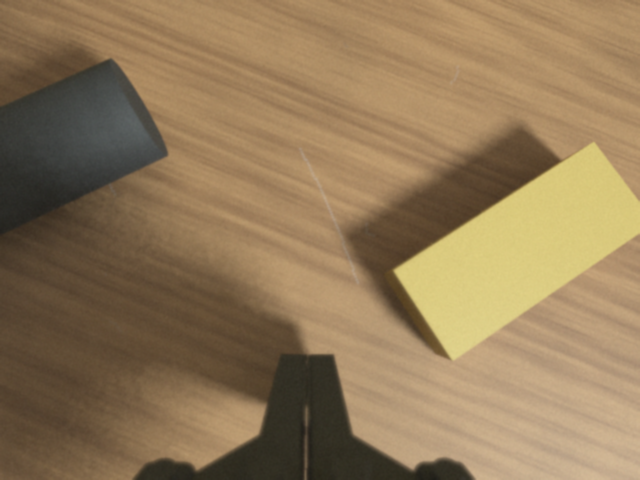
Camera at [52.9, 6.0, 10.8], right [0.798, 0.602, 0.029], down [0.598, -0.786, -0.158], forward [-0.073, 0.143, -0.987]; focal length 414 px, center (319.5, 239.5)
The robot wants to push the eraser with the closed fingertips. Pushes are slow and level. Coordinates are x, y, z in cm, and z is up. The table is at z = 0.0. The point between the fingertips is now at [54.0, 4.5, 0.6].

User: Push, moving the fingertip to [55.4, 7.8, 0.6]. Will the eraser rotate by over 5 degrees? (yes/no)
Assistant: no

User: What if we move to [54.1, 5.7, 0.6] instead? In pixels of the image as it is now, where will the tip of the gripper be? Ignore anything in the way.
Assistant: [342, 344]

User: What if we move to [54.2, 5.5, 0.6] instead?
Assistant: [340, 355]
